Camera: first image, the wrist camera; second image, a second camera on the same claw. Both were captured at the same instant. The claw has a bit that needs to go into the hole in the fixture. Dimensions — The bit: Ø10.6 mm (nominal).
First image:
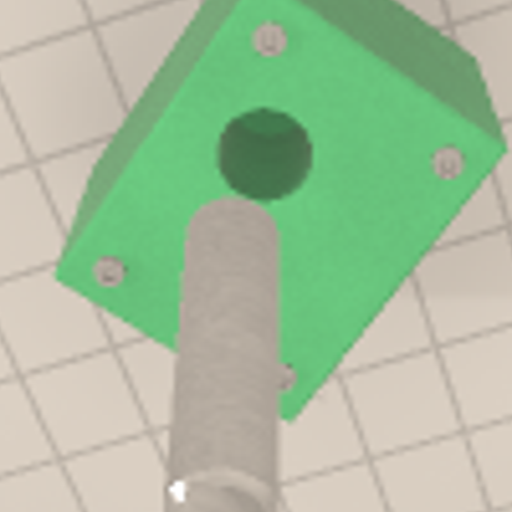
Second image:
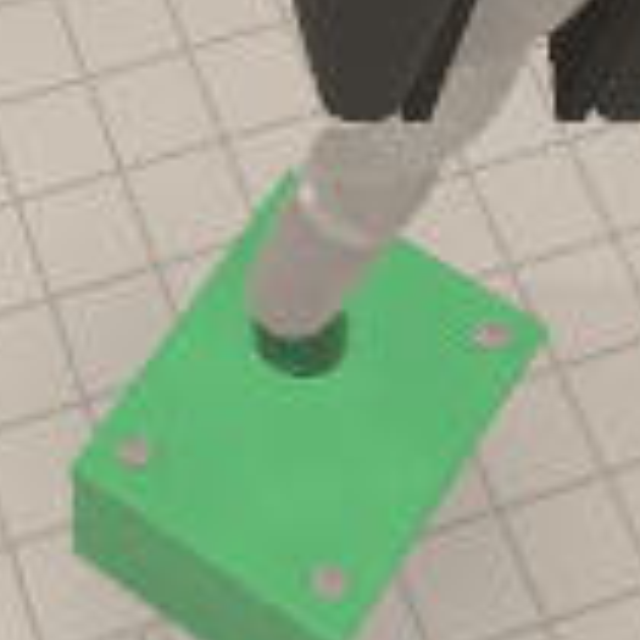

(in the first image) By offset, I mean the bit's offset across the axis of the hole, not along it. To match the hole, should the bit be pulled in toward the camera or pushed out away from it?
Pulled in
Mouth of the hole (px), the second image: (301,330)
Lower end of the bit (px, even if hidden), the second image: (291,292)
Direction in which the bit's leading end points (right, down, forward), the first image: [-0.02, -0.63, 0.78]
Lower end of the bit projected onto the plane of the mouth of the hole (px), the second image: (275,351)
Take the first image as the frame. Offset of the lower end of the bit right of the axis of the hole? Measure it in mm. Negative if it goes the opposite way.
-3.0
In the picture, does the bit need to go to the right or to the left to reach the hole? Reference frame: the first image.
It needs to go to the right.
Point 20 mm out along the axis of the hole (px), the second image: (321,267)
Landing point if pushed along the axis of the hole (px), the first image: (239,176)
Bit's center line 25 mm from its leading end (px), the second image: (323,243)
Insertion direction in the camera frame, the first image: [0.00, -0.47, 0.88]
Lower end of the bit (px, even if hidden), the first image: (232,232)
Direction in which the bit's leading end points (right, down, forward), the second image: [-0.02, 0.24, 0.97]
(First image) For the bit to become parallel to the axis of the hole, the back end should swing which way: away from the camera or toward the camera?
Toward
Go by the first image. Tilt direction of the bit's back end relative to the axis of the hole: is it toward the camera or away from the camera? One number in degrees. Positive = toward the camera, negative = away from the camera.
-11
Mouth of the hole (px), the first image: (264,155)
